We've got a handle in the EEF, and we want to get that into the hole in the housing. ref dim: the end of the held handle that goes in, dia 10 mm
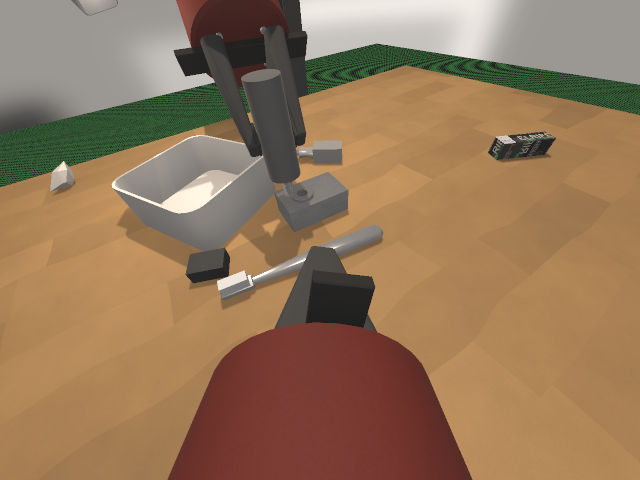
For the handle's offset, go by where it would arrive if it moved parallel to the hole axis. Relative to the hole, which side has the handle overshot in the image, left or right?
Left

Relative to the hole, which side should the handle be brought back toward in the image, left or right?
Right

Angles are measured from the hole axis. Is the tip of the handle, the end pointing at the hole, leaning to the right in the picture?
Yes

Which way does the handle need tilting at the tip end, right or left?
Left

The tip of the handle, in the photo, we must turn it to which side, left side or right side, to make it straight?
left
